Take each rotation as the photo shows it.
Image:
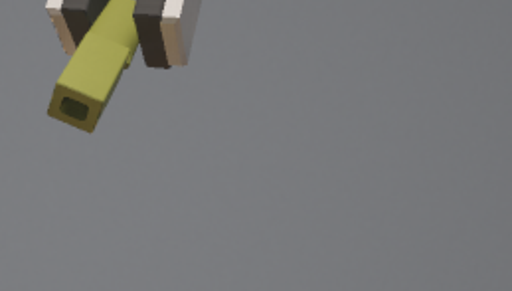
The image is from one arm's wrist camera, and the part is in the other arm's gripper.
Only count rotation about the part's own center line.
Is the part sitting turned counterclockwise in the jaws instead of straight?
no
